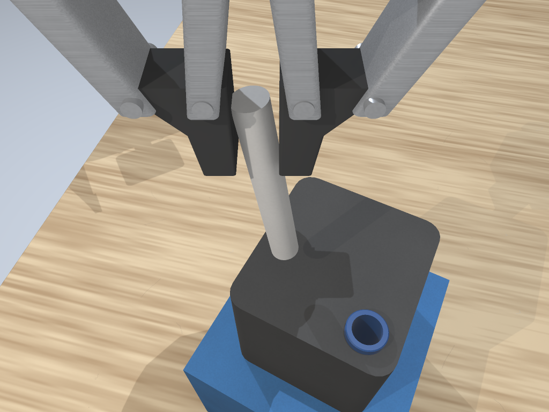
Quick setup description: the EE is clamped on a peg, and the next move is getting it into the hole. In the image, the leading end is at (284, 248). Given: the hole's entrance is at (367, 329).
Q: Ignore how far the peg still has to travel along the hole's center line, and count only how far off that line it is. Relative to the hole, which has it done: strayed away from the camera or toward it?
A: away
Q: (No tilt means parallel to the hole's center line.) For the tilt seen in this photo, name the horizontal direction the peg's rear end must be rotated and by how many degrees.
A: Right, 8°
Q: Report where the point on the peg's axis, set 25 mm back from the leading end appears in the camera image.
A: (275, 206)
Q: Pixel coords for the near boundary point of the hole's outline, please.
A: (365, 344)
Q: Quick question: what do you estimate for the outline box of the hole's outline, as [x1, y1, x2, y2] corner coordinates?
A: [351, 314, 383, 345]
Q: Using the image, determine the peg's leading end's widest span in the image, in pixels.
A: 27 px
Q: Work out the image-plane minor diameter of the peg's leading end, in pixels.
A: 23 px
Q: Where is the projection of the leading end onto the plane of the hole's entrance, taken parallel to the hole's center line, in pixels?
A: (284, 263)
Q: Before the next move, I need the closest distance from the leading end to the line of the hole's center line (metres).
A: 0.0383 m
